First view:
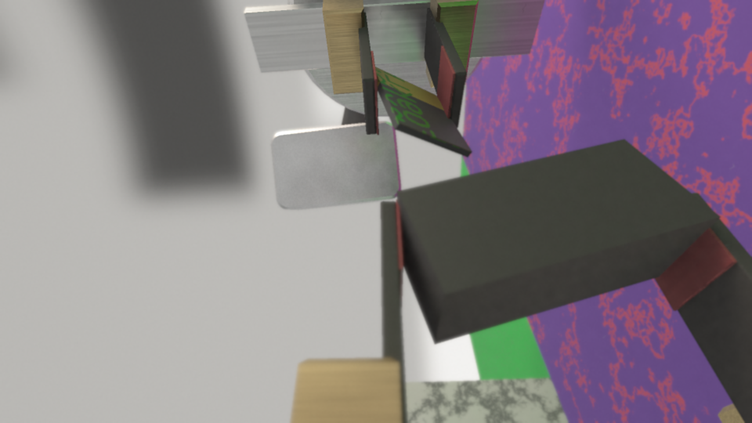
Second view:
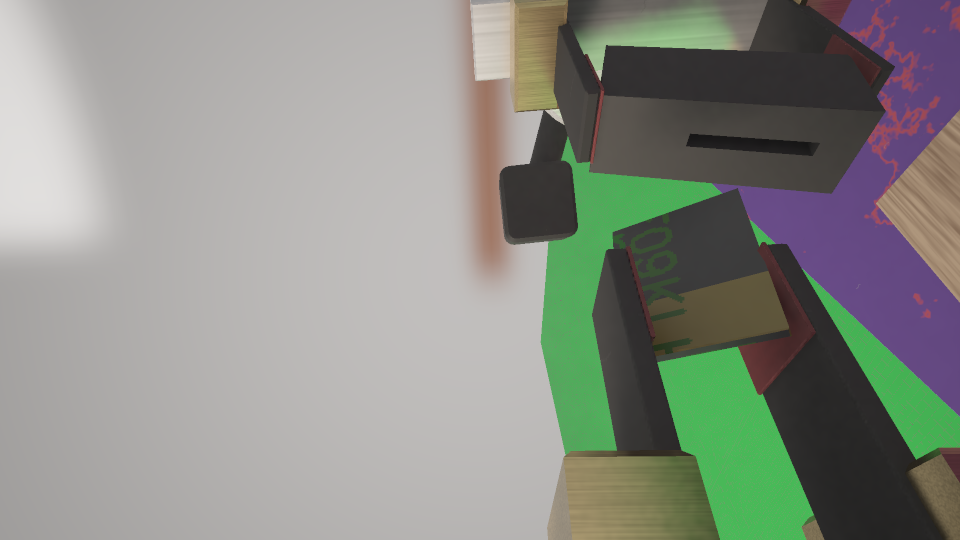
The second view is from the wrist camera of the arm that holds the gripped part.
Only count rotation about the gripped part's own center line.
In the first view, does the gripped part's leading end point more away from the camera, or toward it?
Toward
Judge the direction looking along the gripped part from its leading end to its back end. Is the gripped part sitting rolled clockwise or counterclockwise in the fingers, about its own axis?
Clockwise
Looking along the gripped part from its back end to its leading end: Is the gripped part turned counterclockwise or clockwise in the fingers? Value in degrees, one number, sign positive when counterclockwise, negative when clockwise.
32
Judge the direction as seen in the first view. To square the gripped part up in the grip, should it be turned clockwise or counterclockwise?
Counterclockwise
